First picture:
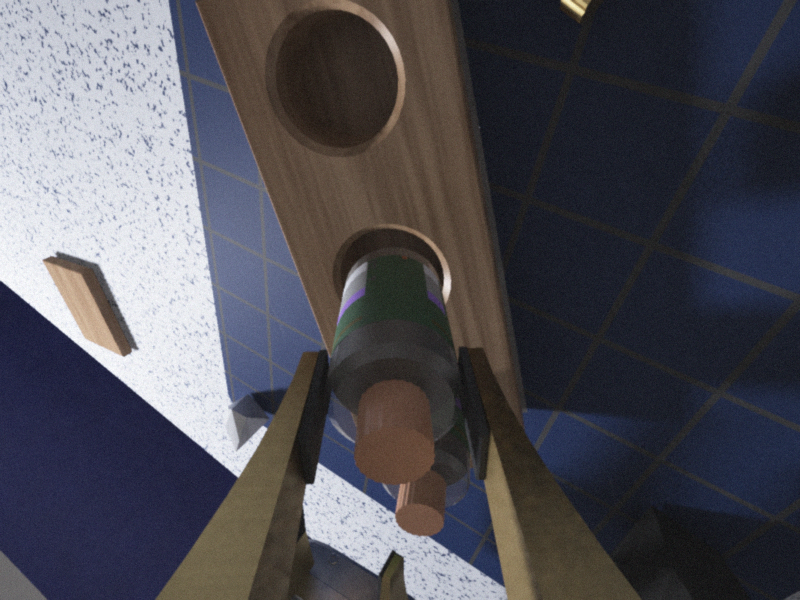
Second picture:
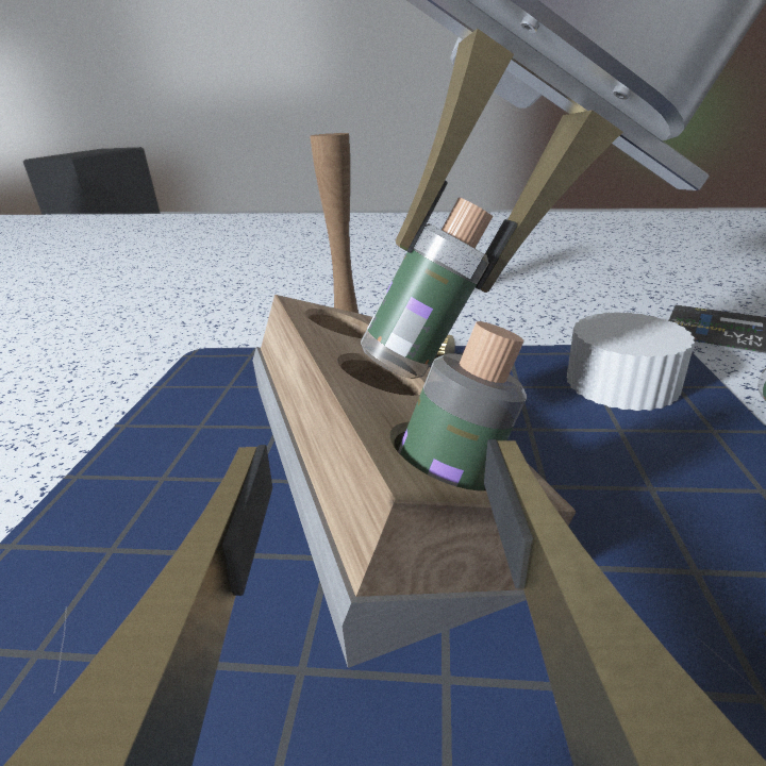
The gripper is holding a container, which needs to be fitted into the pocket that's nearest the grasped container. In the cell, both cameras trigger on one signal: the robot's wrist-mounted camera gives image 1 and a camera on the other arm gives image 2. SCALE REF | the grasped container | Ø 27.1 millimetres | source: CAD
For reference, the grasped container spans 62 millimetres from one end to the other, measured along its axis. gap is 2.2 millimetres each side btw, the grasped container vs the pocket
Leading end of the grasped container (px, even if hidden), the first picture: [393, 288]
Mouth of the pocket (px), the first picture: [390, 281]
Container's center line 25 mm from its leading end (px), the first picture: [393, 335]
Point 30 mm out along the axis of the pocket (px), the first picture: [370, 335]
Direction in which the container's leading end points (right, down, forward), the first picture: [-0.01, -0.46, 0.89]
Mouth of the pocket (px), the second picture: [382, 373]
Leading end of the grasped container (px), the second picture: [390, 362]
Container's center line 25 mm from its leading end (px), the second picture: [422, 303]
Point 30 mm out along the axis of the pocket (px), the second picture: [408, 298]
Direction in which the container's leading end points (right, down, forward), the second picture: [-0.46, 0.84, 0.29]
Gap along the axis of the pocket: 5 mm
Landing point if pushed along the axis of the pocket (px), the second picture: [386, 374]
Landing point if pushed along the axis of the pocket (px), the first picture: [395, 281]
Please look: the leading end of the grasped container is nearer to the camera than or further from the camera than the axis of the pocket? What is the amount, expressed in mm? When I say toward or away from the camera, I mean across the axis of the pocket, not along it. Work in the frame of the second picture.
0 mm
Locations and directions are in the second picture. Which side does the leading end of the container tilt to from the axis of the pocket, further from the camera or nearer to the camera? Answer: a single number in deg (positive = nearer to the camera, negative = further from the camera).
+3
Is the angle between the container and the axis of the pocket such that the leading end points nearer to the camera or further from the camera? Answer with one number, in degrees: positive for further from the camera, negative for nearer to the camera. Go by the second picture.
-3
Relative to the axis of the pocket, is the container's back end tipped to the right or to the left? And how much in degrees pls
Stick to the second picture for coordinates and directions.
9° right
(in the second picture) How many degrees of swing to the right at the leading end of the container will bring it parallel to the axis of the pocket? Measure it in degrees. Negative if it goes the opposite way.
+9
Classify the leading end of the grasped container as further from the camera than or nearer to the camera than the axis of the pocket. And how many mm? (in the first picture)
1 mm nearer
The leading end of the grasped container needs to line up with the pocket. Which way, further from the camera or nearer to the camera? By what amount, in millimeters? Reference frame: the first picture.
1 mm further
